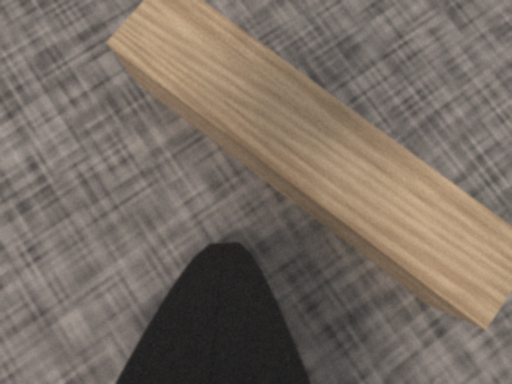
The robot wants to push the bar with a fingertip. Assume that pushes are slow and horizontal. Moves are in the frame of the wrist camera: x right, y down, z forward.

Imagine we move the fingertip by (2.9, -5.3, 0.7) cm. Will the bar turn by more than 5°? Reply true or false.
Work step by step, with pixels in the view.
The push goes from (226, 253) to (297, 122).
In the view, it goes mostly up.
The center of mass is at (308, 153).
The push's line passes left of the center of mass.
Pushing up, left of the center of mass, turns it clockwise.
Answer: true
